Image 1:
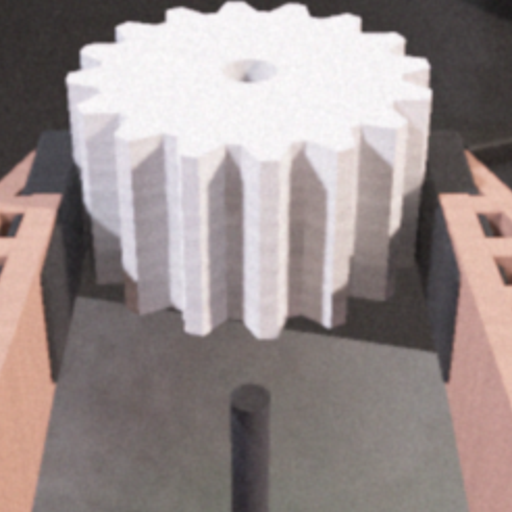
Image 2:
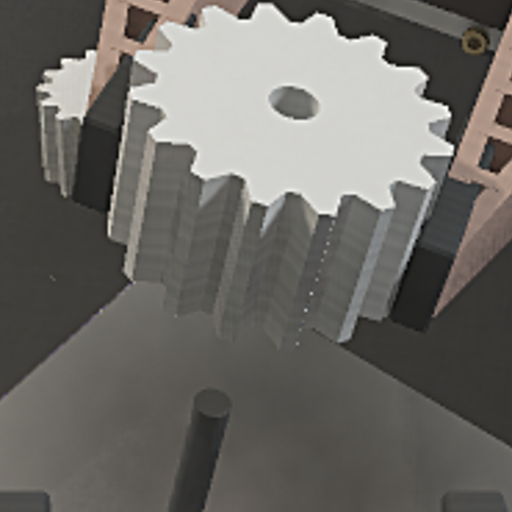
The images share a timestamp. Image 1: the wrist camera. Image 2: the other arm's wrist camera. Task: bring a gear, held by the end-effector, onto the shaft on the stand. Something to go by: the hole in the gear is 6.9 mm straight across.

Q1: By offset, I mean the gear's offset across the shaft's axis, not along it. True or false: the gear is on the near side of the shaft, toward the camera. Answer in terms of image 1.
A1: True
